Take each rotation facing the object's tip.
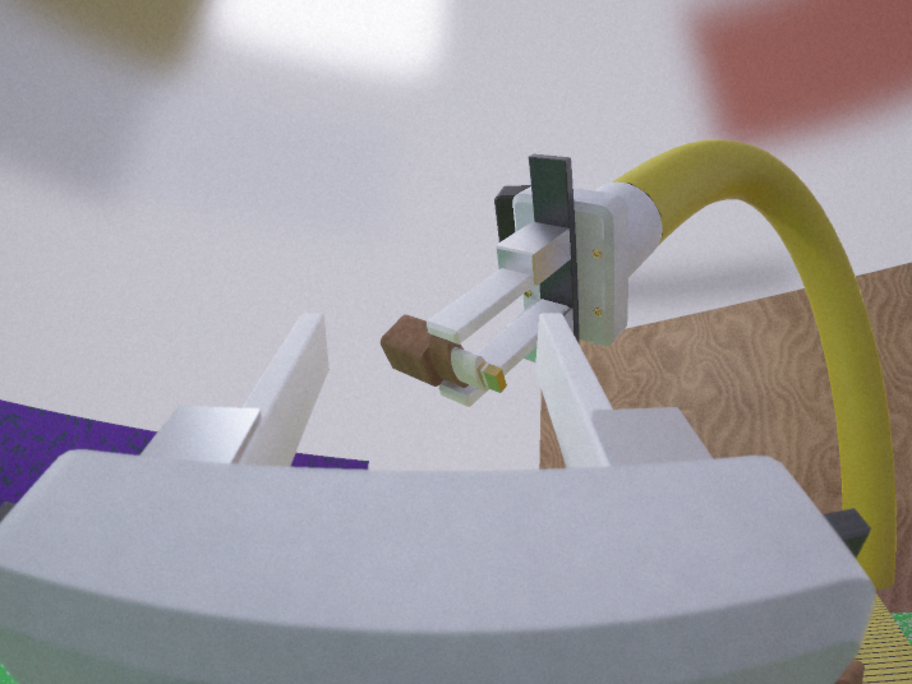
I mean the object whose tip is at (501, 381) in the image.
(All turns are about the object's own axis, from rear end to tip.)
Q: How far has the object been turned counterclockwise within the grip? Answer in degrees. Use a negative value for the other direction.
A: +12.5
